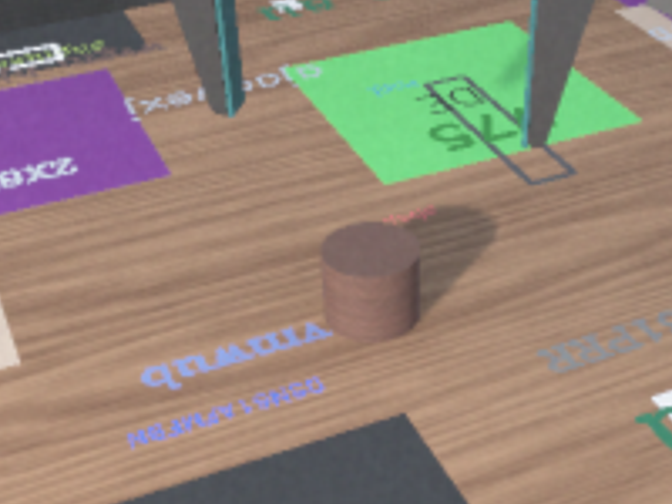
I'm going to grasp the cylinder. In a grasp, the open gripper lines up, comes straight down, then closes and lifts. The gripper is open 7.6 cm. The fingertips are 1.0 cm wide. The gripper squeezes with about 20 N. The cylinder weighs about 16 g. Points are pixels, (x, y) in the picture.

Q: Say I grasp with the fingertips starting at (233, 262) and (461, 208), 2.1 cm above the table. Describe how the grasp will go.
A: It slips out as the fingers close.
